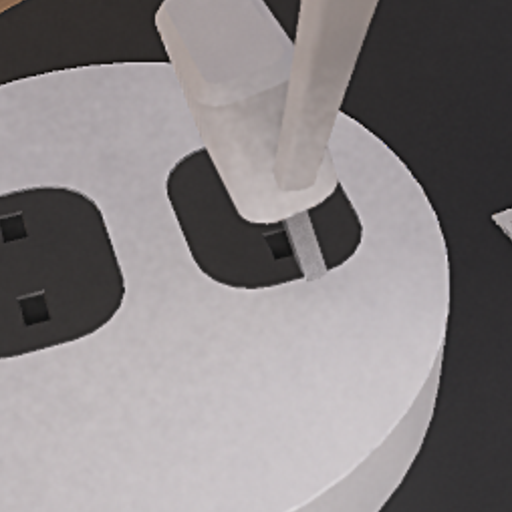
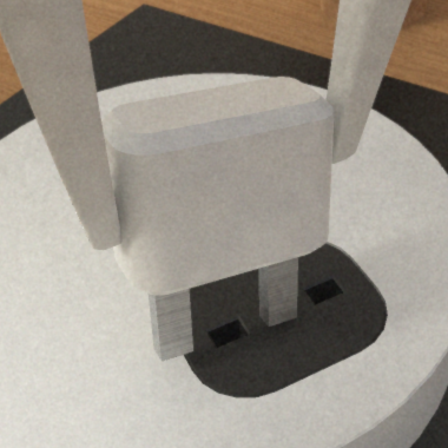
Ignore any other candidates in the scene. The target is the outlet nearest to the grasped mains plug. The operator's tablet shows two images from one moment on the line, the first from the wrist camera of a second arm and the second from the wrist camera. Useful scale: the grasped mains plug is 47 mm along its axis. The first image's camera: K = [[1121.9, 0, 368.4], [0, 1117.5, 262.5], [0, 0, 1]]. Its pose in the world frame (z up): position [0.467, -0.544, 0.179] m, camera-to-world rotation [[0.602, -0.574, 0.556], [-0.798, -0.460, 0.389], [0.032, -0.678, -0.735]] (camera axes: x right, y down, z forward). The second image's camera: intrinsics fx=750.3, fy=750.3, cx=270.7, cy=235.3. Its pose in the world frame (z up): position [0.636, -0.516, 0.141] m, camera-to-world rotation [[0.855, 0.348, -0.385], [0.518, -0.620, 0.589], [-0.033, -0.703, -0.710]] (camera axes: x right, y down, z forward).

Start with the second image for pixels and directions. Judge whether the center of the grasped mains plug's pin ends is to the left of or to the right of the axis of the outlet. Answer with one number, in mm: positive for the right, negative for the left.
-10.1

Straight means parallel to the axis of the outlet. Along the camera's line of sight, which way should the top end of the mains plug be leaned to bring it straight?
Toward the camera

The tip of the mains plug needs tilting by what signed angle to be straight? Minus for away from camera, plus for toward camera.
-14°

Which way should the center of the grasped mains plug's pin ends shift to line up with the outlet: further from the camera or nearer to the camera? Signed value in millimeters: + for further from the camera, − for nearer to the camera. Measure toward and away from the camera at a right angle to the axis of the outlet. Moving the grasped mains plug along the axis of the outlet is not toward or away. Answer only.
6.9

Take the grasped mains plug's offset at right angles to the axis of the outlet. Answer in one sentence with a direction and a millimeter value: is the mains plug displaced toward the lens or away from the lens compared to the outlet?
It is displaced 6.9 mm toward the lens.

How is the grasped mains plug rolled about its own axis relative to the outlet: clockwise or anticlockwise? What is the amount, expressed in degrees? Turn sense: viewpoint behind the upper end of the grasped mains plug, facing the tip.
0°
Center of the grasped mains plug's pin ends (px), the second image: (227, 334)
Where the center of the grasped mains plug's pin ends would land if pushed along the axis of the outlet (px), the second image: (228, 342)

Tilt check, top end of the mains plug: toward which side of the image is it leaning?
Right

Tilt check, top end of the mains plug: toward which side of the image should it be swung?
Left
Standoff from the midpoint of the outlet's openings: 2.4 mm
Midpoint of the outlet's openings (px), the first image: (262, 205)
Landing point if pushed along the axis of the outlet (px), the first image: (294, 244)
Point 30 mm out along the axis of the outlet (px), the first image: (256, 85)
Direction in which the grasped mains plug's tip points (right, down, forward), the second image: [0.00, 0.85, 0.52]
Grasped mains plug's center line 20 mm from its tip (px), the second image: (224, 246)
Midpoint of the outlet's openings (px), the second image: (277, 310)
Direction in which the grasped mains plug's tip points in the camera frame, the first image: [0.21, 0.70, 0.68]
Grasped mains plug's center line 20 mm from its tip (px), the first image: (265, 154)
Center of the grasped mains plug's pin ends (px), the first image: (293, 235)
